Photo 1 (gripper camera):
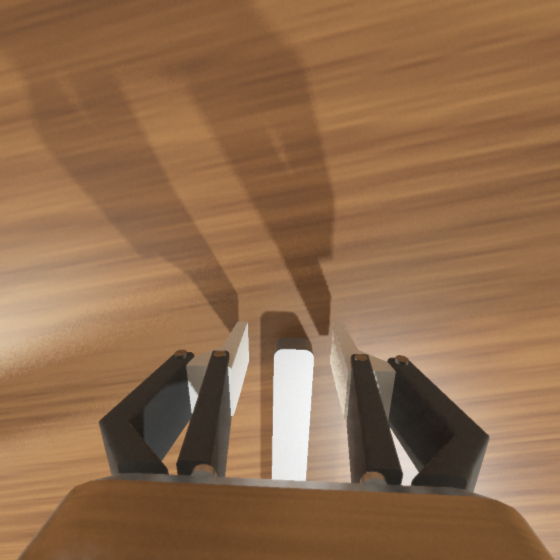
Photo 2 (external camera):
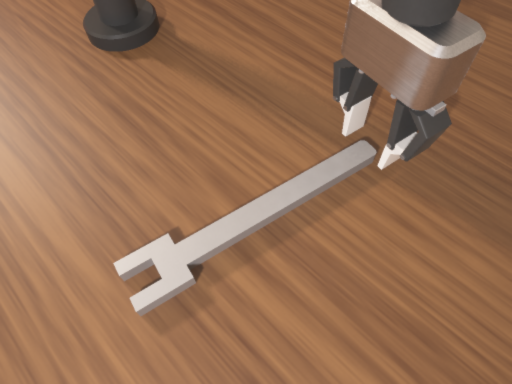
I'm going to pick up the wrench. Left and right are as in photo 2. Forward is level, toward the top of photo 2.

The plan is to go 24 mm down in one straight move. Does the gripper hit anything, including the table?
Yes.
